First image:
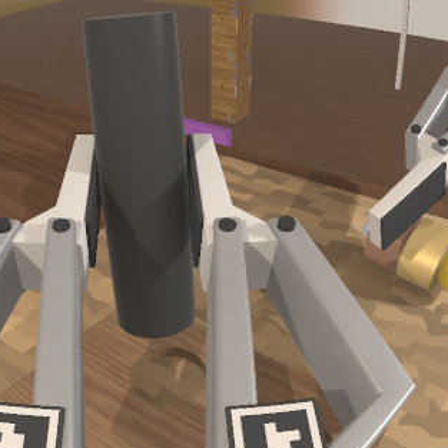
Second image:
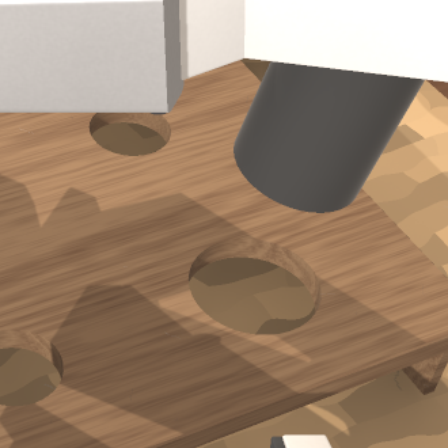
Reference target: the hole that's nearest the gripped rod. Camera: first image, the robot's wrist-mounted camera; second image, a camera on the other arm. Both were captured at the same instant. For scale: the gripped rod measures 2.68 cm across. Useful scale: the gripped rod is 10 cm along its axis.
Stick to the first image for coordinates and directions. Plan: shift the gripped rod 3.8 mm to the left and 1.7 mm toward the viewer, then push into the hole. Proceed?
No. That move goes the wrong way. Tilt the gripped rod's back end 3 degrees to the right and 10 degrees toward the viewer, pivoting on its lower end. Move the gripped rod 3.8 mm to the right and 1.7 mm toward the viewer. Then push it straight in.
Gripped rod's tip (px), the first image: (156,314)
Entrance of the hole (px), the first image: (168,374)
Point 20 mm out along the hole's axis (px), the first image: (168,341)
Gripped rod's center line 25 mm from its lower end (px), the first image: (150,252)
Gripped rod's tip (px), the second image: (297,164)
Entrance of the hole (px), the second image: (254,284)
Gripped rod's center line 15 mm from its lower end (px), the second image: (326,107)
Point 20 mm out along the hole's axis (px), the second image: (271,218)
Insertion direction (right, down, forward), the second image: [-0.03, 0.65, 0.76]
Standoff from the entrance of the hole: 32.3 mm
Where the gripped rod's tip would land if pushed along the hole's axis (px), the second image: (267,276)
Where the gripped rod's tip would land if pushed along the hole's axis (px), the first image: (158,371)
